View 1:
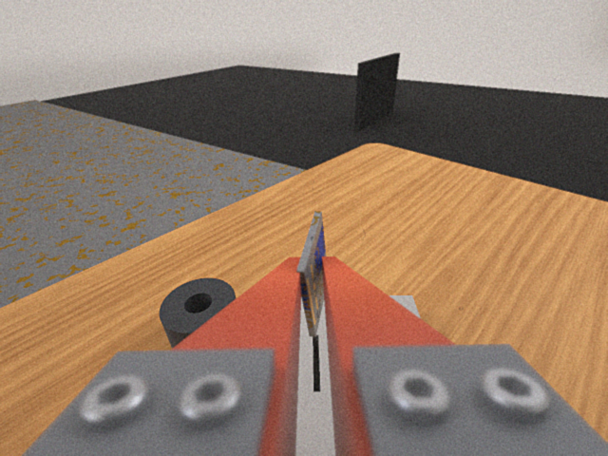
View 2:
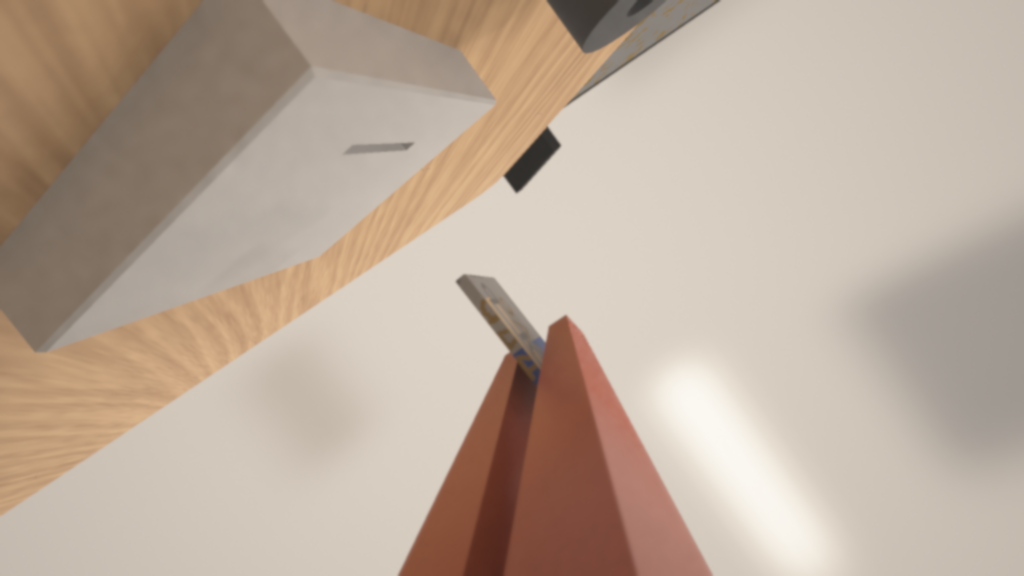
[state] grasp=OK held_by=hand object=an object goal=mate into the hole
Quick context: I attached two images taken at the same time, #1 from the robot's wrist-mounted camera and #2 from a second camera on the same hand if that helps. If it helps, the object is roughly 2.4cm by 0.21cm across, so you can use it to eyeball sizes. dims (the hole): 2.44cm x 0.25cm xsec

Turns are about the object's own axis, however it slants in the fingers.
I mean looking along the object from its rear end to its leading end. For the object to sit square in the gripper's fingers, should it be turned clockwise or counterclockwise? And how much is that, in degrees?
13° counterclockwise
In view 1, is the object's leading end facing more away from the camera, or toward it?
away
